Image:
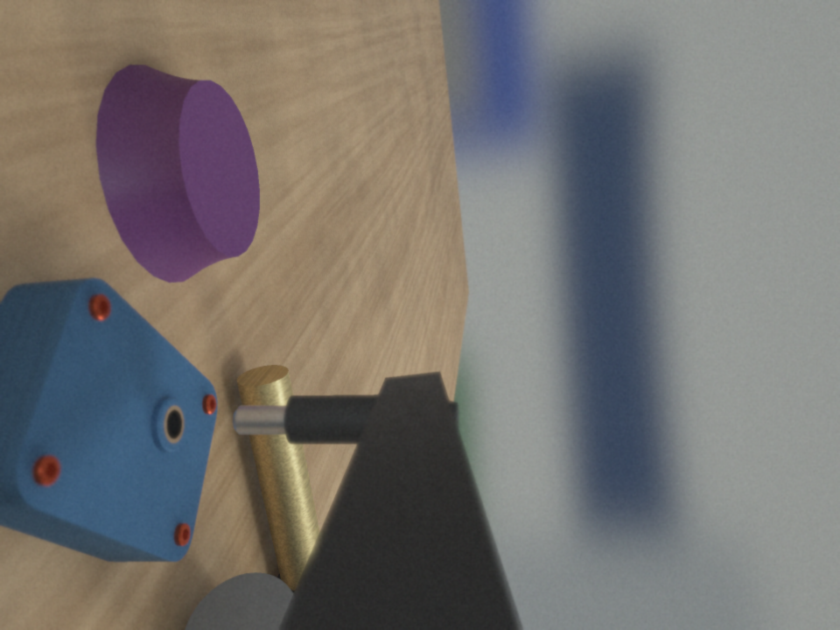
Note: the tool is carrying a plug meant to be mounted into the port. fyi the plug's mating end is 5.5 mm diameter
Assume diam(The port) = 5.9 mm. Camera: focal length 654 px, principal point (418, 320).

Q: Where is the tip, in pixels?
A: (236, 420)
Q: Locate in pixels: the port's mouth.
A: (174, 424)
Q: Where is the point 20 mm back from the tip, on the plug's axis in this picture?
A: (338, 419)
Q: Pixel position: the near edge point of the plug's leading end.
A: (232, 420)
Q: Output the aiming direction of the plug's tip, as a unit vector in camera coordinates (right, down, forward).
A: [-0.99, 0.02, 0.12]
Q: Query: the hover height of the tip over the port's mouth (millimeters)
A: 16
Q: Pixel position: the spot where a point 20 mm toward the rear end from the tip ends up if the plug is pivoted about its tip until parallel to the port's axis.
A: (337, 416)
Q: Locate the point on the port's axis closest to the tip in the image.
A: (246, 421)
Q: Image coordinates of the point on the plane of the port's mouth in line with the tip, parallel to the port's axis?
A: (162, 423)
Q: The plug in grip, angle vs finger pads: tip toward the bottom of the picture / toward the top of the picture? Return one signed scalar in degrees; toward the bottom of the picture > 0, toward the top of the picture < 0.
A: -3.2
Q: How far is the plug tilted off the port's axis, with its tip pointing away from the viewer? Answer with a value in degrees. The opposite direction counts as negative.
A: -2.8
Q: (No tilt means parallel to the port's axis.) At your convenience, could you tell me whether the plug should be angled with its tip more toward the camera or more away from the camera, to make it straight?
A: Away
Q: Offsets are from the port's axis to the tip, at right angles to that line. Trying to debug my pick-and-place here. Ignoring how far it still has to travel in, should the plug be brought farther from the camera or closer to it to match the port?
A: Farther
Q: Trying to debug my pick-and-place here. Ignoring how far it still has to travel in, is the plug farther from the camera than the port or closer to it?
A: Closer
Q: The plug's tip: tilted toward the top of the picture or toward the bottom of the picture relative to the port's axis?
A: up
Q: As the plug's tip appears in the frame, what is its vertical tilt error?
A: Tip tilted up
